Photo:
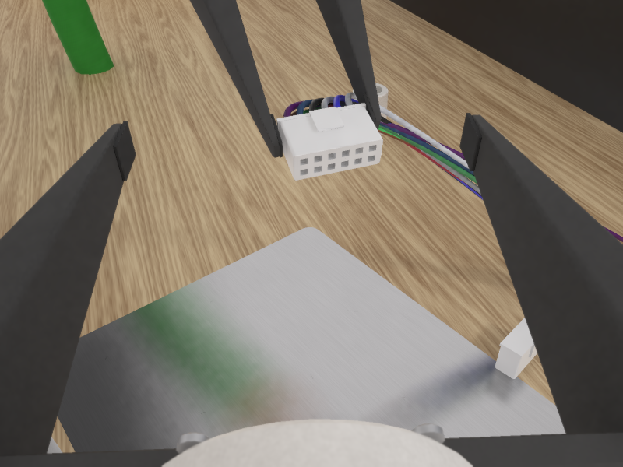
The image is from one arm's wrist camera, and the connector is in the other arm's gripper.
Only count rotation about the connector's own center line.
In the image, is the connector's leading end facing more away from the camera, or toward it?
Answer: toward
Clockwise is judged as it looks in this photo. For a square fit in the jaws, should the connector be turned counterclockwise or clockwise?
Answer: counterclockwise
